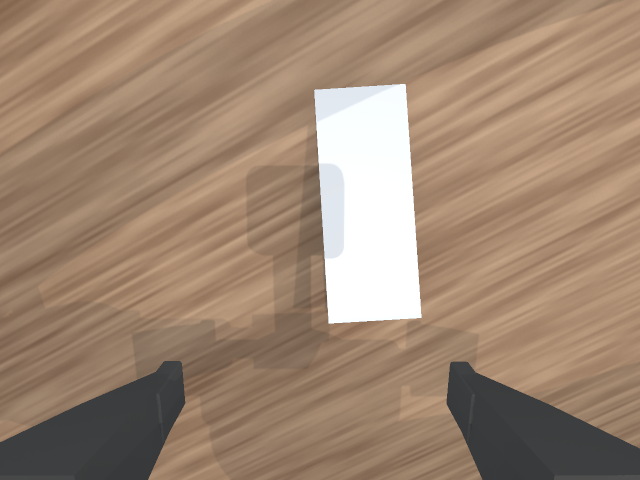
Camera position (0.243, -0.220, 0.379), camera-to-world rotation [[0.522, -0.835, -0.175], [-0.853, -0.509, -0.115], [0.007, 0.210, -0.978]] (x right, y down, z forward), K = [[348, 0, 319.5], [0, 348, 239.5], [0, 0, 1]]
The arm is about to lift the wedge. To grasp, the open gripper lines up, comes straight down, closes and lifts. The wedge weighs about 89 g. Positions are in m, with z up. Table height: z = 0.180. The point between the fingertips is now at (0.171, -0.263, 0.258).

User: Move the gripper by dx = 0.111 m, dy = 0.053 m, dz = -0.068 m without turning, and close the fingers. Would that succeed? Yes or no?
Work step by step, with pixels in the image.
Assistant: Open fingertips: (239, 86) and (441, 88)
Their height above the table: 0.009 m
Way in: clear.
Between the pads: nothing. They close 0.004 m short of it.
Answer: No
